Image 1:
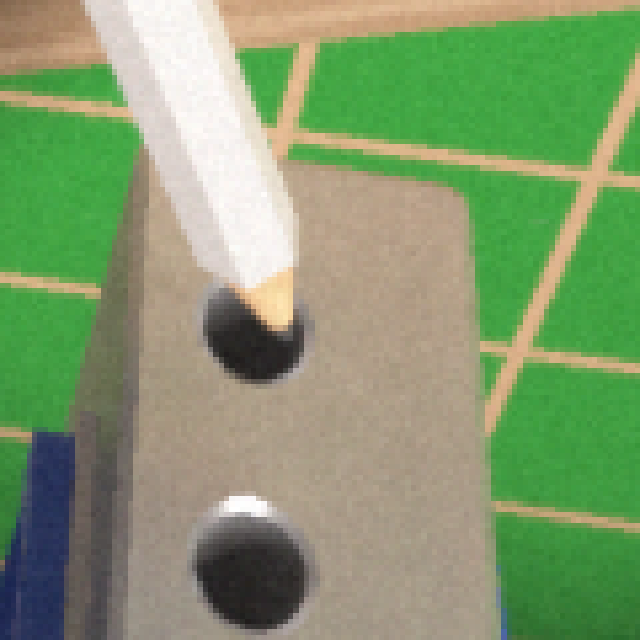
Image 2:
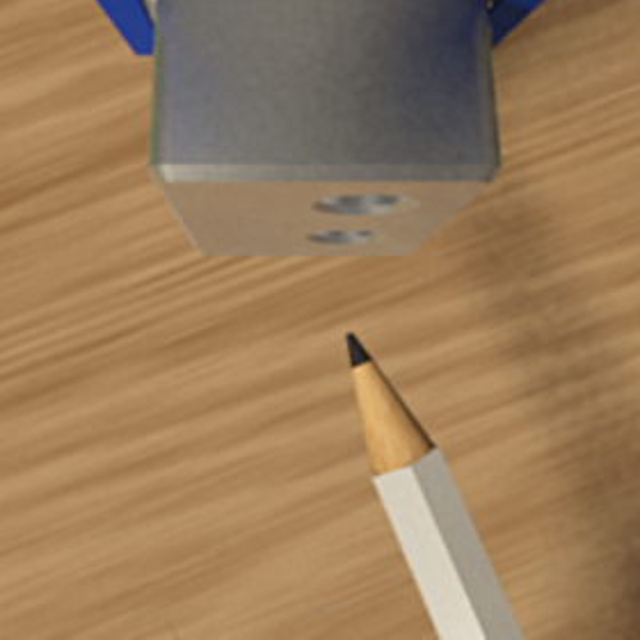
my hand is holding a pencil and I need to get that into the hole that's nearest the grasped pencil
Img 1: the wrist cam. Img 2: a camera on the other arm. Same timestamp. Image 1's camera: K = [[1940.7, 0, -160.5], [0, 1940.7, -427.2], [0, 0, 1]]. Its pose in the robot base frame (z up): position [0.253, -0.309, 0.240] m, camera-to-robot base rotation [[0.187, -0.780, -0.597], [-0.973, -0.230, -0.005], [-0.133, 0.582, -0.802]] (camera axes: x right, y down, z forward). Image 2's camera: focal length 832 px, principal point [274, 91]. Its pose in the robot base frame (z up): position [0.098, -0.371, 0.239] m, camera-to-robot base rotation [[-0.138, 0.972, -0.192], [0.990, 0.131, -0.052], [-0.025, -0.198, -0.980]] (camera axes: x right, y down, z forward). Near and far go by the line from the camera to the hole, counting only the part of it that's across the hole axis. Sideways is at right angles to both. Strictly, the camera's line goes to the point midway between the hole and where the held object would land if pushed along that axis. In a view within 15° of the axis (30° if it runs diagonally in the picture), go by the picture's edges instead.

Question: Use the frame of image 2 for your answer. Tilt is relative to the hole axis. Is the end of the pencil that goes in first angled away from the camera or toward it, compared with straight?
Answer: toward
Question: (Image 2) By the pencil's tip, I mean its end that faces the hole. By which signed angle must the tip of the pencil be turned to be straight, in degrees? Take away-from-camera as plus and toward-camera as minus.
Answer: +6°
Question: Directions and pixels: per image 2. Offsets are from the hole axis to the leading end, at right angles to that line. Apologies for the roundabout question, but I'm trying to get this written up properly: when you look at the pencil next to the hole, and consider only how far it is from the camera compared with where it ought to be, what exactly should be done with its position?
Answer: Move it farther from the camera
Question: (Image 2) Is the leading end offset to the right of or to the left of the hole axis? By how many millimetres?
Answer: left, 0.1 mm
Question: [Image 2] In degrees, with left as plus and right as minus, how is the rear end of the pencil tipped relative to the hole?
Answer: -23°
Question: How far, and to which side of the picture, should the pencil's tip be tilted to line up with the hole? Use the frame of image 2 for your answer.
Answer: 23° to the right
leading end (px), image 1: [287, 337]
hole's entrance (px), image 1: [255, 326]
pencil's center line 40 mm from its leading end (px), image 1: [171, 55]
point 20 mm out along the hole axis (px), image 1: [295, 223]
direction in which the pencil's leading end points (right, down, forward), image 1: [0.35, 0.76, 0.55]
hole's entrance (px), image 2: [347, 237]
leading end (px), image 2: [348, 333]
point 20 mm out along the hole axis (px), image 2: [351, 400]
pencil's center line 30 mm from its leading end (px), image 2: [461, 593]
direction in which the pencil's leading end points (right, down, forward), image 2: [-0.39, -0.89, 0.23]
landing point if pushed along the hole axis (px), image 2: [346, 229]
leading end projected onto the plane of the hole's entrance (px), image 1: [262, 397]
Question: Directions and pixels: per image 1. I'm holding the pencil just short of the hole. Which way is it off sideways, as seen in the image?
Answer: Right.
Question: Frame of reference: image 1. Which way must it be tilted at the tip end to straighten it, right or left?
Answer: left
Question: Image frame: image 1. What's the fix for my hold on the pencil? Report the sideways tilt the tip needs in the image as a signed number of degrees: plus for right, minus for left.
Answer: -23°
